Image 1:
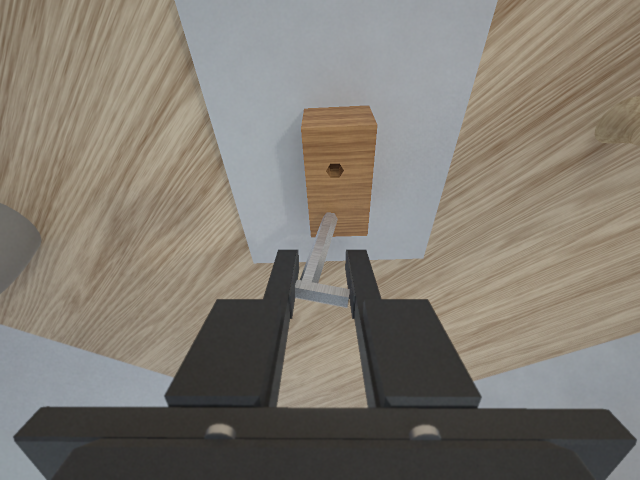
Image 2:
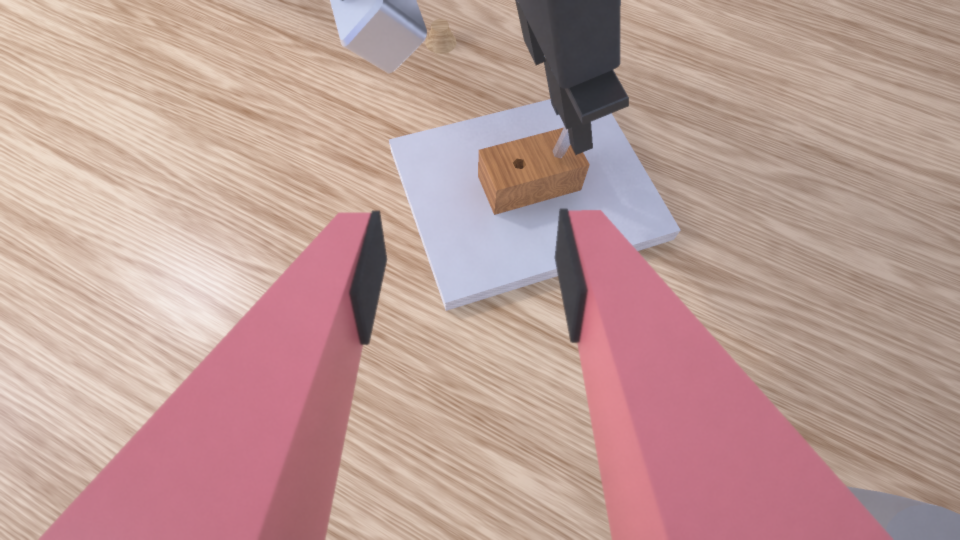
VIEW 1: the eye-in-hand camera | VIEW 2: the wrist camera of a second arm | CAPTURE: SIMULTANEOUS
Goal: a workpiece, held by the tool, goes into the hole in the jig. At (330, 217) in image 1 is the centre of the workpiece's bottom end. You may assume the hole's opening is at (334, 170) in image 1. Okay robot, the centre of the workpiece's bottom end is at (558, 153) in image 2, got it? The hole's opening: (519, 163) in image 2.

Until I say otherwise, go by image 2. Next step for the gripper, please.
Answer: Swing the workpiece's back end 6° left and 11° farther from the camera, pivoting on its leading end. Roll it 2° counterclockwise, as seen from its back end. Move the workpiece 21 mm left and 10 mm closer to the camera. Then slide it straight in.
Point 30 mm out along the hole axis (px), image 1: (337, 209)
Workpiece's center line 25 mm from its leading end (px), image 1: (319, 251)
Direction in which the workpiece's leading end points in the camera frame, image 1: [0.23, -0.65, 0.73]
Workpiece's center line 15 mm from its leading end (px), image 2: (564, 141)
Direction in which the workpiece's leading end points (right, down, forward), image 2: [-0.09, 0.24, 0.97]
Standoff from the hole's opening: 4 mm
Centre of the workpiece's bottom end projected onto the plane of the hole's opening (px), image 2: (557, 157)
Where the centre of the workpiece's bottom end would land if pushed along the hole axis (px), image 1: (330, 212)
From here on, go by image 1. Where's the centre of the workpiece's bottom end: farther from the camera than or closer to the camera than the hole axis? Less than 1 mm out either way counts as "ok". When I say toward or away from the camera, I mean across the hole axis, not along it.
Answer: Farther
